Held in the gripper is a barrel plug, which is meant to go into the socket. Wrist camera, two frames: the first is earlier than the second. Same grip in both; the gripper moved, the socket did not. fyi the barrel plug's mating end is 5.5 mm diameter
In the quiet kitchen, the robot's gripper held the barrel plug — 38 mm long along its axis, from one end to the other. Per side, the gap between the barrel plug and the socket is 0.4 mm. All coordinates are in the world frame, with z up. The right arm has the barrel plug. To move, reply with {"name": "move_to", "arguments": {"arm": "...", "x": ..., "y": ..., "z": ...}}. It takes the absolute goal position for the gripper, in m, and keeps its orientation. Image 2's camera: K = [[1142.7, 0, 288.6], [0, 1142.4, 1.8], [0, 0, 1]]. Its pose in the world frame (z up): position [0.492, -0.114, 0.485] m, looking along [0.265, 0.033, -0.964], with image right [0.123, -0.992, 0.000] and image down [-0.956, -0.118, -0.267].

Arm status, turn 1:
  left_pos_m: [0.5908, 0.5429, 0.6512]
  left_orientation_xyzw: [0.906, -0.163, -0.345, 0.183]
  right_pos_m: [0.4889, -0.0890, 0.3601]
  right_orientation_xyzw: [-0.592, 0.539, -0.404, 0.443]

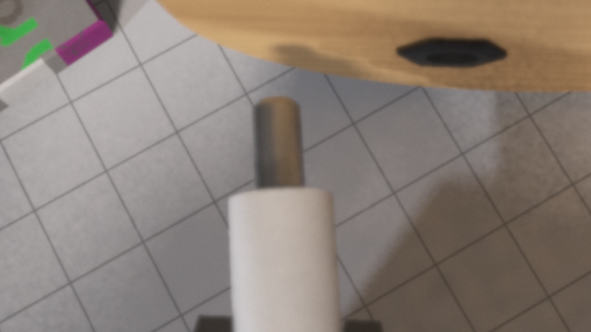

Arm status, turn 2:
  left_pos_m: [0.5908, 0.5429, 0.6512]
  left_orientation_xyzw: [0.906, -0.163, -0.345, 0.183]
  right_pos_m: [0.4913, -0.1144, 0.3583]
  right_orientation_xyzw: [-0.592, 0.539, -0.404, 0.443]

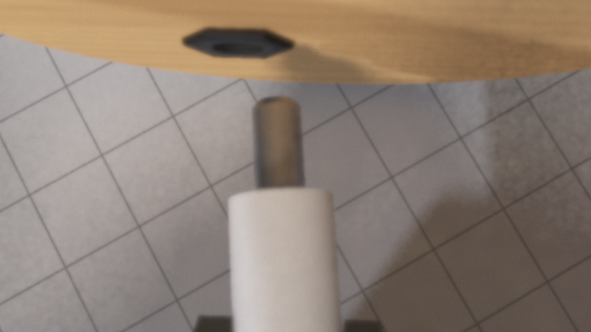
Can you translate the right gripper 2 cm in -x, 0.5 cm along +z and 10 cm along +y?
{"name": "move_to", "arguments": {"arm": "right", "x": 0.4713, "y": -0.0144, "z": 0.3633}}
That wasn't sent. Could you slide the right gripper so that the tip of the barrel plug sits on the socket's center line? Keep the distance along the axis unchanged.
{"name": "move_to", "arguments": {"arm": "right", "x": 0.4909, "y": -0.1097, "z": 0.3544}}
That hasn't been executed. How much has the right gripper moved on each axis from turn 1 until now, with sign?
[0.0024, -0.0254, -0.0018]
